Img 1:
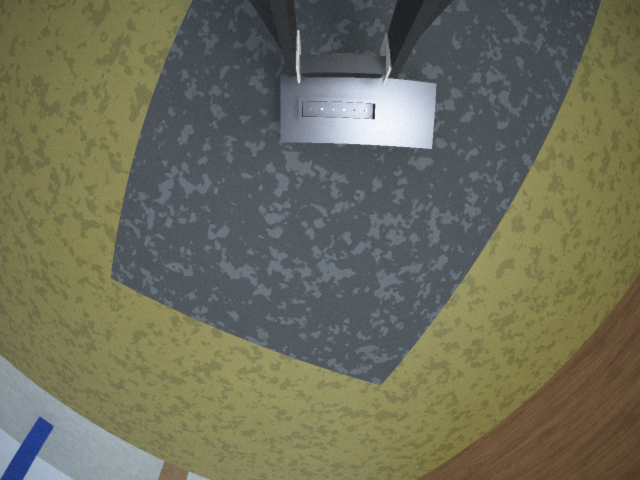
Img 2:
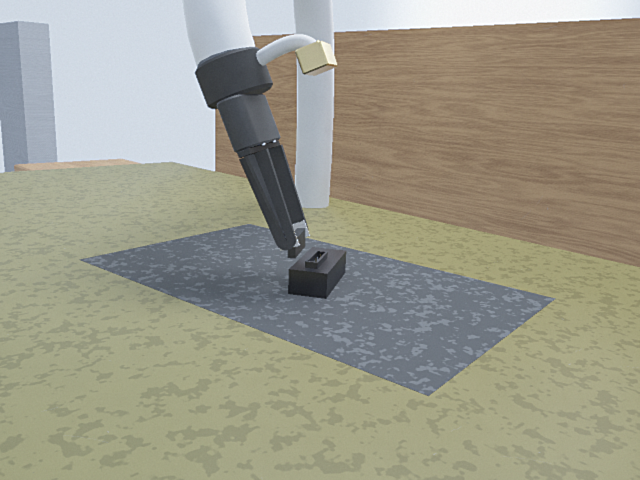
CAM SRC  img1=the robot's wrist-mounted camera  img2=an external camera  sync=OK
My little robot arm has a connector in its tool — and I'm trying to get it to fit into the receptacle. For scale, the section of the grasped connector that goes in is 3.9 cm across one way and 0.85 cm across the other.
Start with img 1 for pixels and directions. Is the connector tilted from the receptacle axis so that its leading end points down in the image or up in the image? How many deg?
Down, 2 degrees
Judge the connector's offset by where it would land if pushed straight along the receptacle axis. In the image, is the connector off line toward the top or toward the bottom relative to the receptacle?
Toward the top
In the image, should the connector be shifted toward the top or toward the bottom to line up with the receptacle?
Toward the bottom
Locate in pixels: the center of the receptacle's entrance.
[338, 109]
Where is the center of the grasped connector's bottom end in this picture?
[342, 69]
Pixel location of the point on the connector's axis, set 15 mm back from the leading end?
[342, 65]
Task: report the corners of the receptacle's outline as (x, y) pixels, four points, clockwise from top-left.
[302, 100], [375, 103], [374, 119], [302, 116]
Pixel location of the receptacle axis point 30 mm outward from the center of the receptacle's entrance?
[342, 109]
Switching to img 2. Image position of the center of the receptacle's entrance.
[316, 256]
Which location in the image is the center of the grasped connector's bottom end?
[296, 252]
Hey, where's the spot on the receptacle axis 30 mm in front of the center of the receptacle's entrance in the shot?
[318, 227]
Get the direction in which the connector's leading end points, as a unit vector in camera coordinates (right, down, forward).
[0.01, 0.96, 0.29]
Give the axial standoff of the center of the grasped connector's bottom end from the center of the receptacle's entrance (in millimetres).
1.6 mm
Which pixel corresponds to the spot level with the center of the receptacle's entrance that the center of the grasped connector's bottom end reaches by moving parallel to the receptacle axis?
[296, 253]
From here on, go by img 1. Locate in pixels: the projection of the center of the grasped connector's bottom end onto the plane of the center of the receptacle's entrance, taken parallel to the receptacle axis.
[342, 70]
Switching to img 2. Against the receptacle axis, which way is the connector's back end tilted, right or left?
Left
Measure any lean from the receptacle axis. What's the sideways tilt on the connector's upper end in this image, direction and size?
Left, 3°
